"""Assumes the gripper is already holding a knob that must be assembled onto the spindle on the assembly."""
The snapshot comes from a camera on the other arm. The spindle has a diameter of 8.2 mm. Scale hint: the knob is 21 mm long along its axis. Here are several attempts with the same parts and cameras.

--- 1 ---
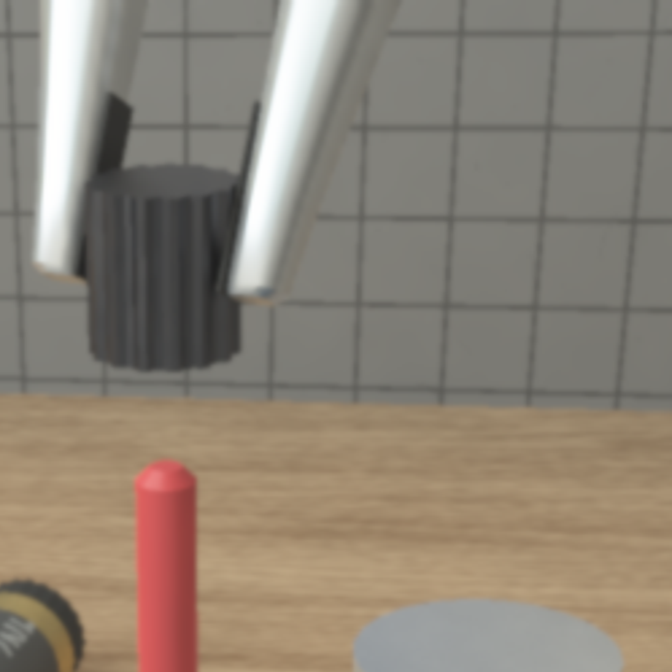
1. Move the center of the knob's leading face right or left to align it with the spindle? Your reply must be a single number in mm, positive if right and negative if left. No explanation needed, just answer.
0.0
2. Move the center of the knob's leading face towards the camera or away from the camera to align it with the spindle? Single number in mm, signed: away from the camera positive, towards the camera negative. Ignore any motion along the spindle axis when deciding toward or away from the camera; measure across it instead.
0.0

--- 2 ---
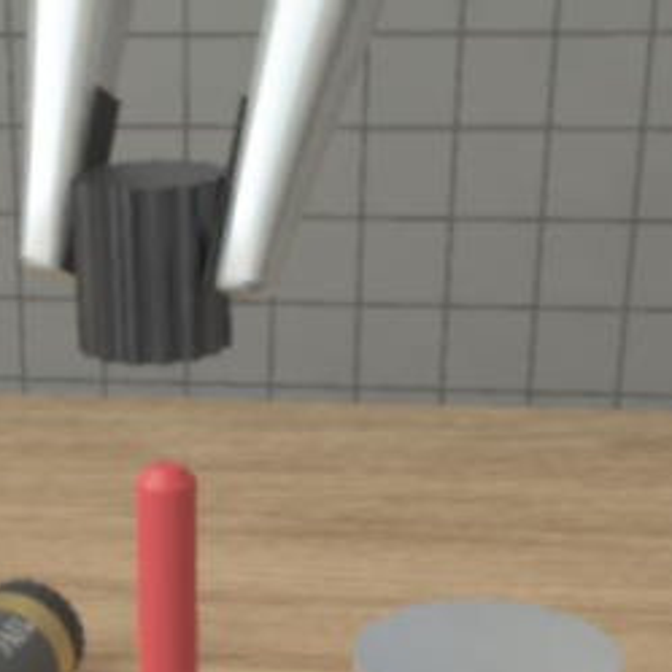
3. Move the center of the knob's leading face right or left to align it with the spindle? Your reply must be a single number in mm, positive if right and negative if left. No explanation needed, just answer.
1.3
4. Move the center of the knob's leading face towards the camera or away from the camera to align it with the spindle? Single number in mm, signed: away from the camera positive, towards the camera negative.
1.2

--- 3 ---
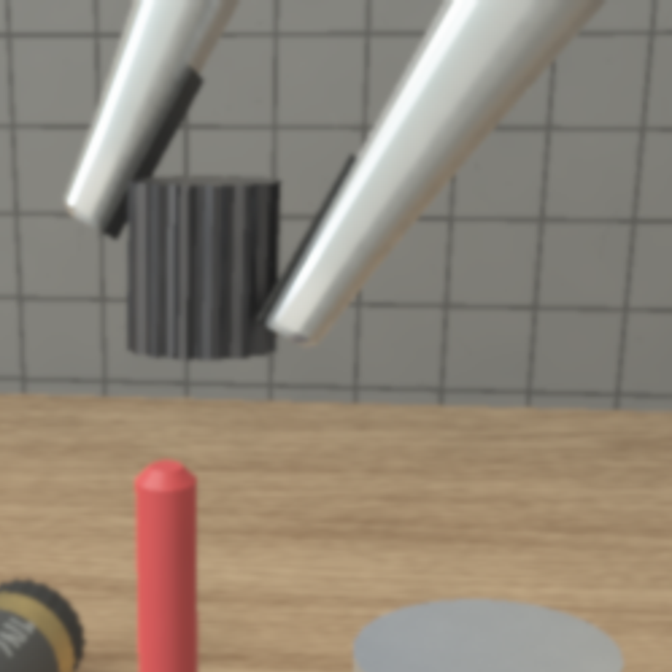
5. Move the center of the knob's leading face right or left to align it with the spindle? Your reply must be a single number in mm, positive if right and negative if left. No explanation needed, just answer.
-4.8
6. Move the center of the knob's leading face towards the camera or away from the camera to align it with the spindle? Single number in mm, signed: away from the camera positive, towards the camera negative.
-5.8

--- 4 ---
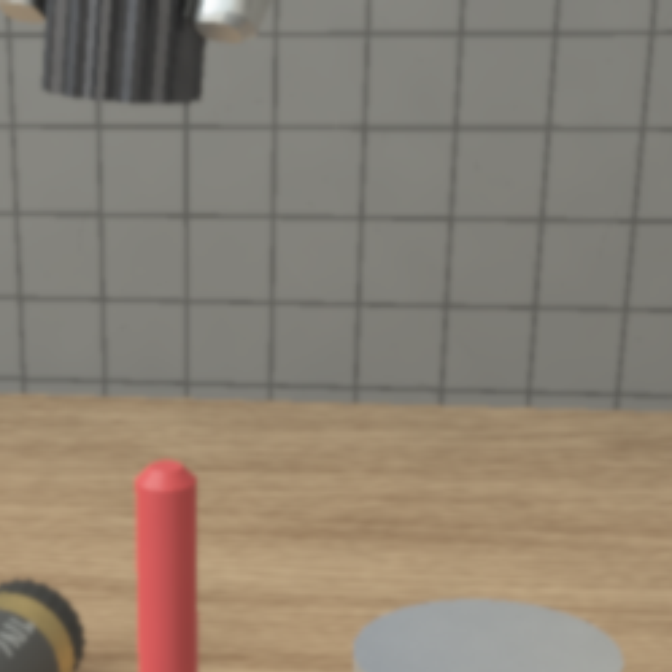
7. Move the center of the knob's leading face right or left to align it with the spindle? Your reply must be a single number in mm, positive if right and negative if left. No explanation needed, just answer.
5.0
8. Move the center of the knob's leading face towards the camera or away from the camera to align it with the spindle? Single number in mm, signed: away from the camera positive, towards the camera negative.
-2.5

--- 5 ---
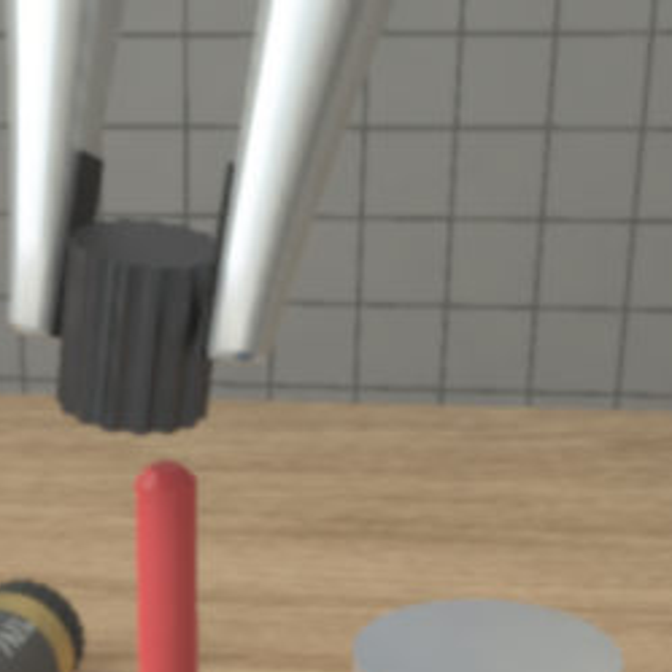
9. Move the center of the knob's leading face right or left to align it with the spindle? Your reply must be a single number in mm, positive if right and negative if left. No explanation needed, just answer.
4.4
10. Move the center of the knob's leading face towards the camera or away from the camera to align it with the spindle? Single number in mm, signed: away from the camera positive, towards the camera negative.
2.7

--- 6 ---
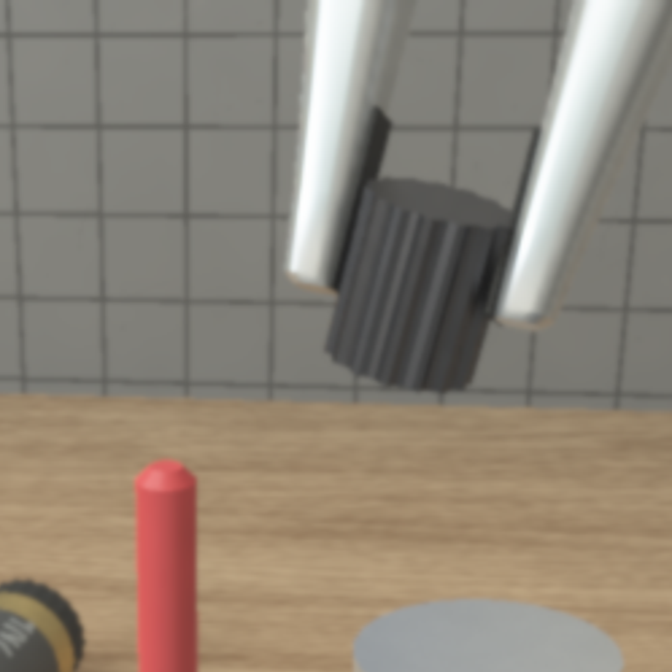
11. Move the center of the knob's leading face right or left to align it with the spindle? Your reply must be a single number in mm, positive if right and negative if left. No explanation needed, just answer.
-29.8
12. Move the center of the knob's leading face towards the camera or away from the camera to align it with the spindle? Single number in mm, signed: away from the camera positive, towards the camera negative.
-4.3

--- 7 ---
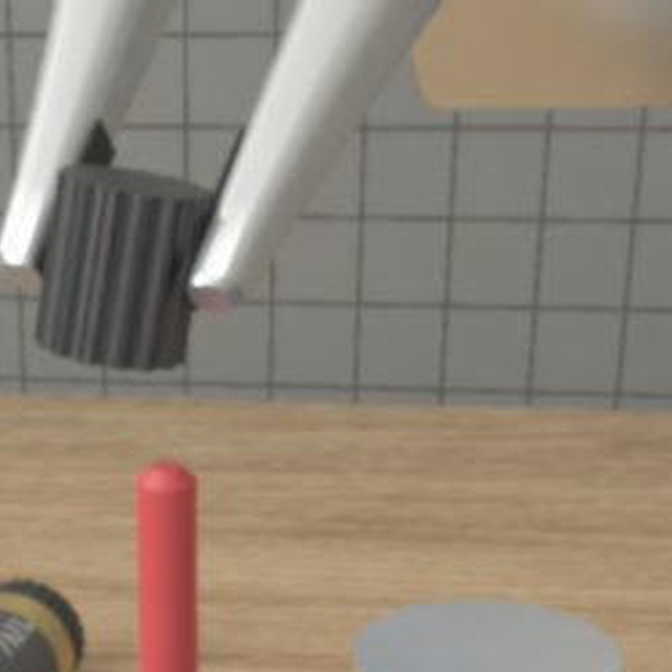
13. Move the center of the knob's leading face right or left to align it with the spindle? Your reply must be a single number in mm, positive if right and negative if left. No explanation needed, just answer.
7.2
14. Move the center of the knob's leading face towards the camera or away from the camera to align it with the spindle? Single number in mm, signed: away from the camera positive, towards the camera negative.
0.0
